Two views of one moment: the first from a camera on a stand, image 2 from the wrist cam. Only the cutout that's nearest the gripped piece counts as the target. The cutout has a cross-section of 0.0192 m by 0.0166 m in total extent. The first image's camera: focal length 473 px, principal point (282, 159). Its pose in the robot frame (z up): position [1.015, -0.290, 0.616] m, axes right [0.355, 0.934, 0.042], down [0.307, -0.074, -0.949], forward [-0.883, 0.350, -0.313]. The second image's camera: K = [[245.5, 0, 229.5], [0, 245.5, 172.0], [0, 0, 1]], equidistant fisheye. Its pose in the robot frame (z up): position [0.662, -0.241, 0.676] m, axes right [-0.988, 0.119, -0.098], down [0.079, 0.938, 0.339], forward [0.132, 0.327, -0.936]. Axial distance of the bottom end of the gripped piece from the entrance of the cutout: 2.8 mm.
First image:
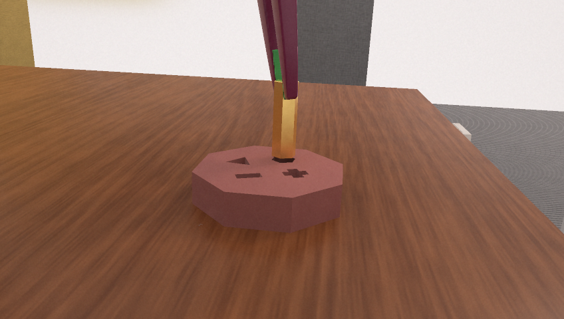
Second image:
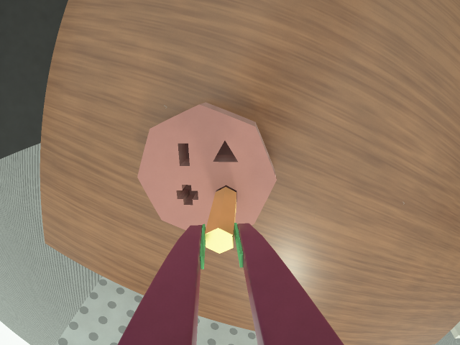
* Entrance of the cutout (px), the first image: (283, 159)
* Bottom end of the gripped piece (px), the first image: (283, 155)
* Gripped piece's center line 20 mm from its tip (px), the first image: (284, 130)
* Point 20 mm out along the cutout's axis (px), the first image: (284, 134)
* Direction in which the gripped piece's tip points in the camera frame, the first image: [-0.04, 0.96, 0.27]
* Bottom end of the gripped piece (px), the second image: (226, 197)
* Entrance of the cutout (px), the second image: (226, 196)
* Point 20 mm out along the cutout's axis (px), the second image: (223, 208)
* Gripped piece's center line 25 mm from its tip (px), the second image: (223, 213)
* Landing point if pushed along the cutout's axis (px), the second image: (226, 196)
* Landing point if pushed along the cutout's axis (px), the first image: (283, 159)
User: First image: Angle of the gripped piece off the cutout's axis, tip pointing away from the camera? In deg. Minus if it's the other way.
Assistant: -2
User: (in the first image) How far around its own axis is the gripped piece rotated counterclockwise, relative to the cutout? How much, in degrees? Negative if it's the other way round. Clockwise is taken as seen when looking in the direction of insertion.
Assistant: 0
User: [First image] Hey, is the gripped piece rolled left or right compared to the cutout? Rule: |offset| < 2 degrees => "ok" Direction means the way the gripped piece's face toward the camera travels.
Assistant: ok
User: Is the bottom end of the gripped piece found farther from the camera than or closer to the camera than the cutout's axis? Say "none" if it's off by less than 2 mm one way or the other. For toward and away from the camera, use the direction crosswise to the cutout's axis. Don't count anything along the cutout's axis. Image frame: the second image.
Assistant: none
